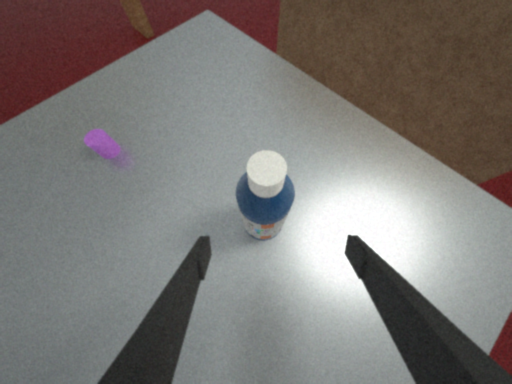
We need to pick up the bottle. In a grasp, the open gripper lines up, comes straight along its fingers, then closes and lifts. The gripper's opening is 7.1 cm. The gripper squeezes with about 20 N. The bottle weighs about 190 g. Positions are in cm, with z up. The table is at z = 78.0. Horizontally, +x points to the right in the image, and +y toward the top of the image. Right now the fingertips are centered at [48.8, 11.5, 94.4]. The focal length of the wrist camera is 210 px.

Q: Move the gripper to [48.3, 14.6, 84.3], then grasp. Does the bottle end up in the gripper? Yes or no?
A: No
